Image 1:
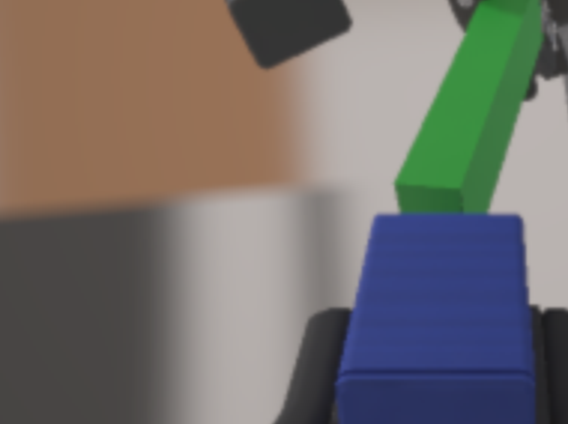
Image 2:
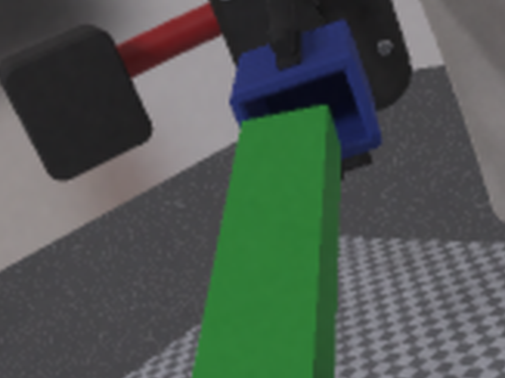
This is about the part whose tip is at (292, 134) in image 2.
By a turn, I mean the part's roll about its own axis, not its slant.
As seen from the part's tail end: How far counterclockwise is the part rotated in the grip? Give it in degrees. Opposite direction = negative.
16
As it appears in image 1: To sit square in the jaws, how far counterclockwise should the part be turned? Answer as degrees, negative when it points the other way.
16
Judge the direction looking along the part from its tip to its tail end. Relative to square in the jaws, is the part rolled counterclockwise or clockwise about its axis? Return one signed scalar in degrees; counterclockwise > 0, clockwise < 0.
-16
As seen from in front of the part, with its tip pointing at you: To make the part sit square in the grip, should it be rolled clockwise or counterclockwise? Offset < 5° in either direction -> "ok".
Counterclockwise
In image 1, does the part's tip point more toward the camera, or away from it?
Toward
